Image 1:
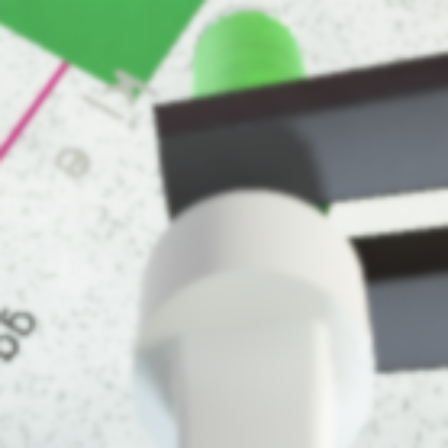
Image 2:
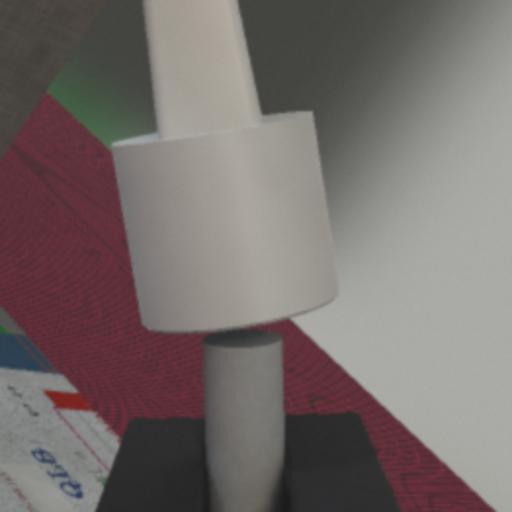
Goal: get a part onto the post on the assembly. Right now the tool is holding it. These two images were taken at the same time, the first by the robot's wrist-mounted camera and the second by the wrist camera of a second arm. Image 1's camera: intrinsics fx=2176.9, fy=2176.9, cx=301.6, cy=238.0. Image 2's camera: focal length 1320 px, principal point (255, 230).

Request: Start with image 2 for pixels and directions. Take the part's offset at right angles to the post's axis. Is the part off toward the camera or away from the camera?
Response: away from the camera

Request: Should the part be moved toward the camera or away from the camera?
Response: toward the camera

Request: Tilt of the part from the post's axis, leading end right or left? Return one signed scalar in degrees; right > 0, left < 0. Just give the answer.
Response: 8

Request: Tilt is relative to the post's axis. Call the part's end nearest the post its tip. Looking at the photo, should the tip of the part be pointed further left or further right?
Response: It should be pointed further left.
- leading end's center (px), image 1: (251, 294)
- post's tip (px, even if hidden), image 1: (267, 284)
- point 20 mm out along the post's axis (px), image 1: (273, 358)
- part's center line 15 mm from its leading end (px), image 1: (252, 376)
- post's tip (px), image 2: (242, 338)
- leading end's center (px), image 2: (241, 308)
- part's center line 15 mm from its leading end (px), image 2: (213, 138)
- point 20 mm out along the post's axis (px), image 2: (236, 105)
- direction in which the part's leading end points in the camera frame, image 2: [0.16, 0.98, 0.13]
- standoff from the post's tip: 2.3 mm
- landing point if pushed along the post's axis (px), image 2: (242, 334)
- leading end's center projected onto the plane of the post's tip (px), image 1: (251, 286)
